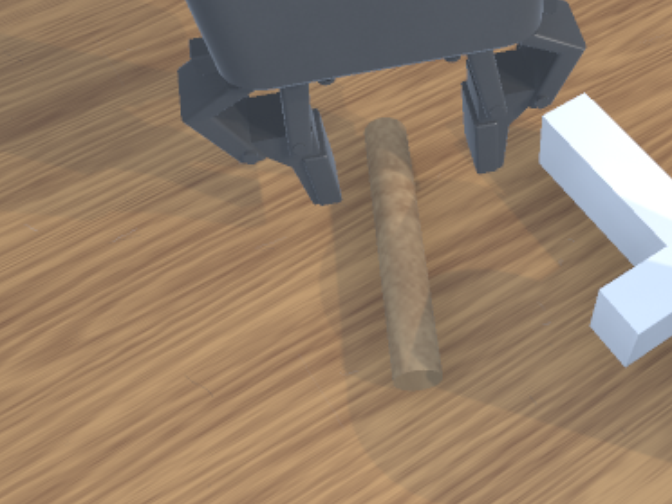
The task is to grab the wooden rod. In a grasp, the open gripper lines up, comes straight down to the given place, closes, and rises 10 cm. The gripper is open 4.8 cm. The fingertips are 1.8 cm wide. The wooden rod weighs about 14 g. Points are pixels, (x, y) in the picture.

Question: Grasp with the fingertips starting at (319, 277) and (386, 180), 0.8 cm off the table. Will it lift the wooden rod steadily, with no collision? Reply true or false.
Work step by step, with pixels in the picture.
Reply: Way in: a finger hits the wooden rod at (388, 166).
Answer: false
